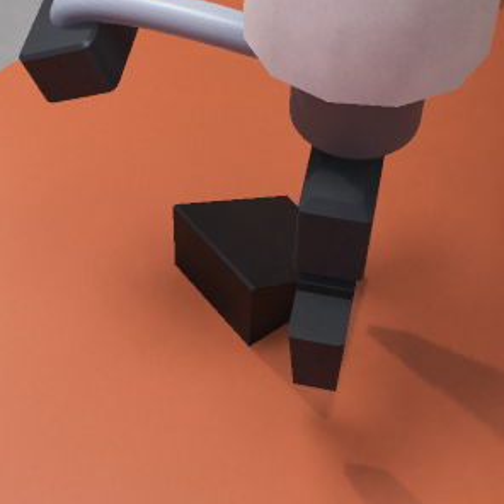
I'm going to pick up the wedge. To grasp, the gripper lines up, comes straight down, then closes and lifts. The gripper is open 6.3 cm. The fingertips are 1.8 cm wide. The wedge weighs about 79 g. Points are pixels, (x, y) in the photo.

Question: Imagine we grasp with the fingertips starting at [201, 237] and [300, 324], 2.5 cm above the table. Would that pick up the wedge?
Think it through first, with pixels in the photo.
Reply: Way in: a finger hits the wedge at [190, 220].
Answer: No.
